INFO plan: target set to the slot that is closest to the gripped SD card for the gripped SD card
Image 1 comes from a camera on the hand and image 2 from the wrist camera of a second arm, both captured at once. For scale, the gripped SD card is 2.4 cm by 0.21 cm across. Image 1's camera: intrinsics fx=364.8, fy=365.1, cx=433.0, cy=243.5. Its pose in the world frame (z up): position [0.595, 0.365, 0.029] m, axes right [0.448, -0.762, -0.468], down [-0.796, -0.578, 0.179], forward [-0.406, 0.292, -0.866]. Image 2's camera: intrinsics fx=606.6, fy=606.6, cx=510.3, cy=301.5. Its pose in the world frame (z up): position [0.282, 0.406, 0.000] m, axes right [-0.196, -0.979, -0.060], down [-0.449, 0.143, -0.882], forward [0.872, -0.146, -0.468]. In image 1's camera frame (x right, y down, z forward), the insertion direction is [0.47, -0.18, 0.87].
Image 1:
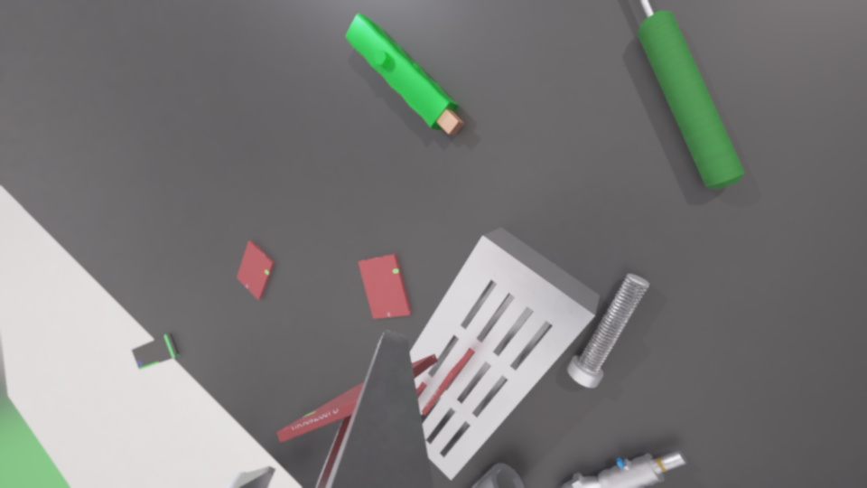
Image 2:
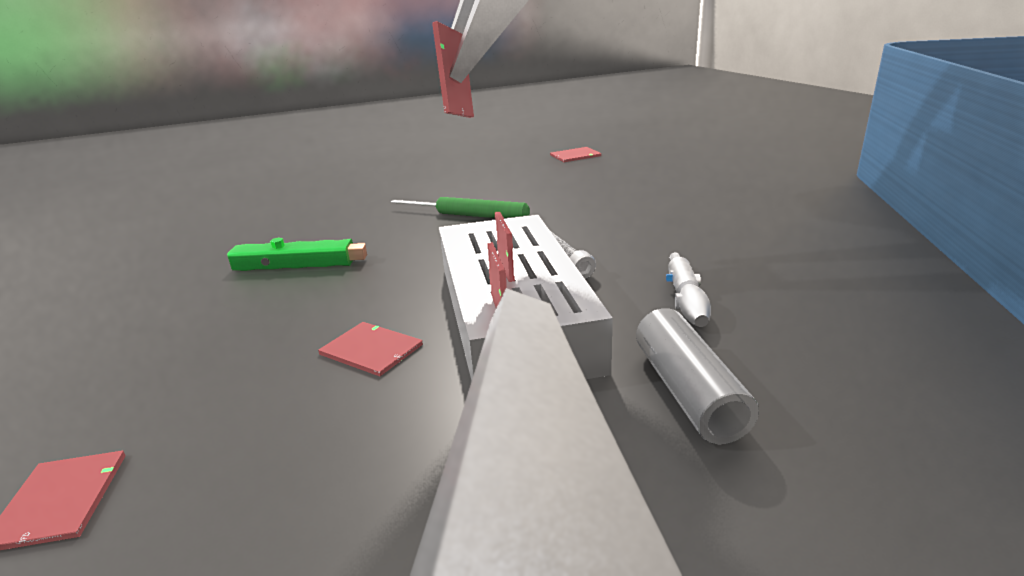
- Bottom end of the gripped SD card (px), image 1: (397, 373)
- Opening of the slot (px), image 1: (477, 305)
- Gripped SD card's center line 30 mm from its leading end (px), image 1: (333, 414)
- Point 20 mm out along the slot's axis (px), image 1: (456, 324)
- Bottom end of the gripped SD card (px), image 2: (460, 115)
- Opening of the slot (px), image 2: (474, 243)
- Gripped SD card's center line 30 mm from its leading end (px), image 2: (449, 33)
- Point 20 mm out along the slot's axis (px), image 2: (470, 198)
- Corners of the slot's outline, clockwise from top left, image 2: (467, 233), (473, 232), (482, 253), (475, 254)
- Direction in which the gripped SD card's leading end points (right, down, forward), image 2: [0.12, 0.98, 0.18]
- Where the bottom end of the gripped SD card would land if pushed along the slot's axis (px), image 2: (472, 244)
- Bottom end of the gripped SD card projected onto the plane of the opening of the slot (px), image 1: (473, 306)
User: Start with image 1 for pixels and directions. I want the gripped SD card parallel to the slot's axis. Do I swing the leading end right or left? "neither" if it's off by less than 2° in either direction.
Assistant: Right
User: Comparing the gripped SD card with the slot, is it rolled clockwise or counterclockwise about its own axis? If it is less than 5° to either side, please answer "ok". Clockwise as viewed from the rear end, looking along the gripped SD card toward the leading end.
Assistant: Clockwise
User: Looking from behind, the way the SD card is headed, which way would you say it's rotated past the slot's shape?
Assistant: Clockwise.
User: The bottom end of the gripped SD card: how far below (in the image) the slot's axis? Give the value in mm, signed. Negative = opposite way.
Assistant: +0.8
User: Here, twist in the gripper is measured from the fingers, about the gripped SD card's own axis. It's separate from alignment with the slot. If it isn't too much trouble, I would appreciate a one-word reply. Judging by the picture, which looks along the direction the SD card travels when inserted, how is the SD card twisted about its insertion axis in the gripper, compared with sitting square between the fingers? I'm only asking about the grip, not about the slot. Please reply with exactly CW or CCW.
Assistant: CW
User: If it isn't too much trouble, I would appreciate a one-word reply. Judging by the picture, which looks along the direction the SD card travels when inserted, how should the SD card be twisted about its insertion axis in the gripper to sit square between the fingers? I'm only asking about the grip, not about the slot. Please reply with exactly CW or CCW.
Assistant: CCW
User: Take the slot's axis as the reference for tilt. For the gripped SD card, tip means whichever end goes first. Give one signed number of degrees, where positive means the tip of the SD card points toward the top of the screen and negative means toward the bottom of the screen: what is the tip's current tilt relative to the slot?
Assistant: -15
